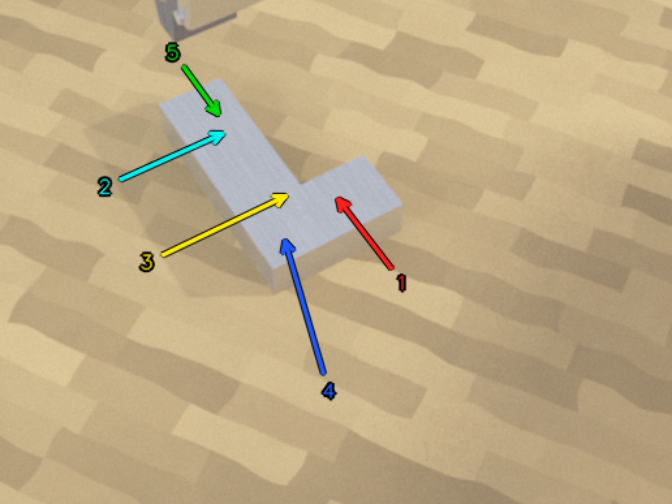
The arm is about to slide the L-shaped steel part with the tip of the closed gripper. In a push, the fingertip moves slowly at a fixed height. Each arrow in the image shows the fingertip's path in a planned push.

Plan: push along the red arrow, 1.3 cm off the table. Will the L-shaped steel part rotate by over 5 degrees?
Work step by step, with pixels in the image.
The push goes from (391, 268) to (338, 199).
In the image, it goes mostly up.
The center of mass is at (270, 187). Projected to the push's height, it's at (269, 181).
The push's line passes right of the center of mass.
Pushing up, right of the center of mass, turns it counterclockwise.
Answer: Yes
